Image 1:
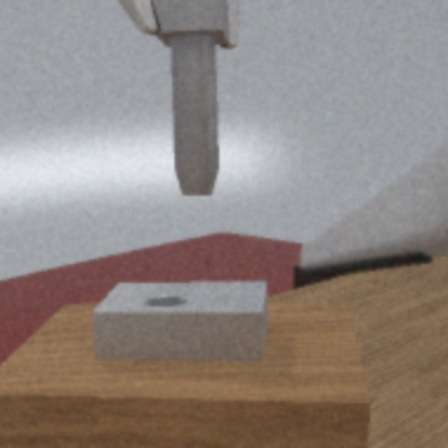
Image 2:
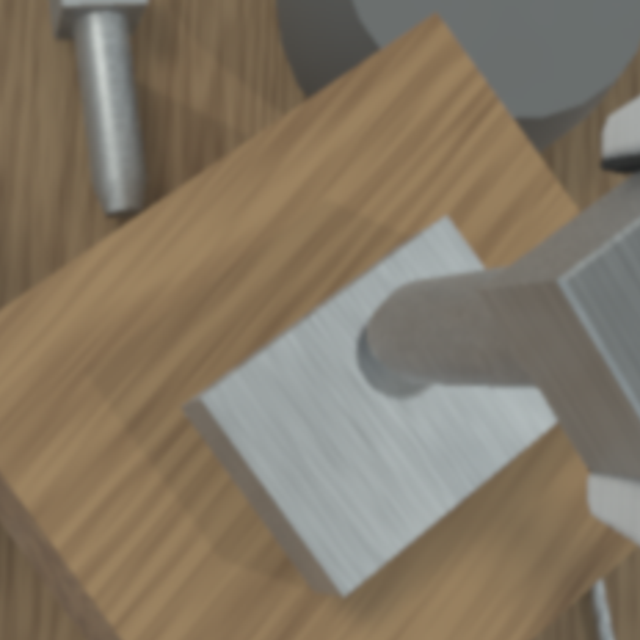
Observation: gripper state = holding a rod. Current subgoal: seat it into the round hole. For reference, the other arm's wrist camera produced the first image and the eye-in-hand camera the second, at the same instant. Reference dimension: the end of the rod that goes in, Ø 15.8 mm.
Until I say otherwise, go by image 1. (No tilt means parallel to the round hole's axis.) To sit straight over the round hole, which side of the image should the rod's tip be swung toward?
Right
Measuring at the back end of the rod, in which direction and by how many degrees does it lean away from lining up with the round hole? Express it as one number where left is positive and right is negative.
-3°
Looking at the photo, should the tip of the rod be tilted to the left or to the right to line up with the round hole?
To the right.
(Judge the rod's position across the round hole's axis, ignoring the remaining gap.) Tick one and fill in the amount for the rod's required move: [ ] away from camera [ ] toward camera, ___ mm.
Away from camera, 9.8 mm
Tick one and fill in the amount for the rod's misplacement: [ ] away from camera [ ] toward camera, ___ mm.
Toward camera, 9.8 mm
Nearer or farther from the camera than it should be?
nearer
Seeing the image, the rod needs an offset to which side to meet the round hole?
The left
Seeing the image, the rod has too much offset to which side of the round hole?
The right
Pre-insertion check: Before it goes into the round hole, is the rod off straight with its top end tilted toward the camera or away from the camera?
Its top end is tilted 7° away from the camera.
